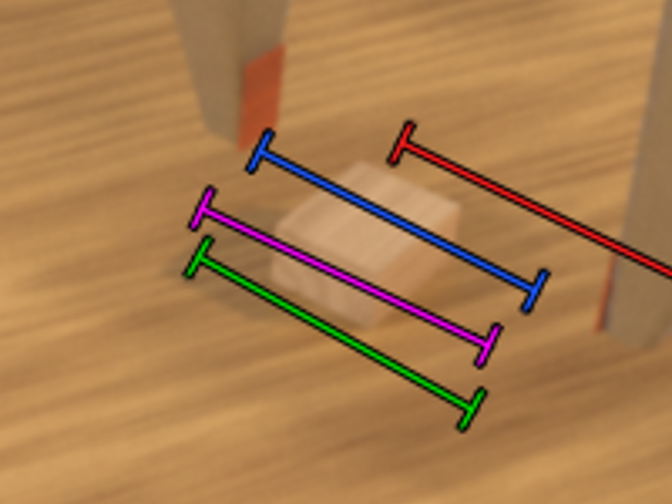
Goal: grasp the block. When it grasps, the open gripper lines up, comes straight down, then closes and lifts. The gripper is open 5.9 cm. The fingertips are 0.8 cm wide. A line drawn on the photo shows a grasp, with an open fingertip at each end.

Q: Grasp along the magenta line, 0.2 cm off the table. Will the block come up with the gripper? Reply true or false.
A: true
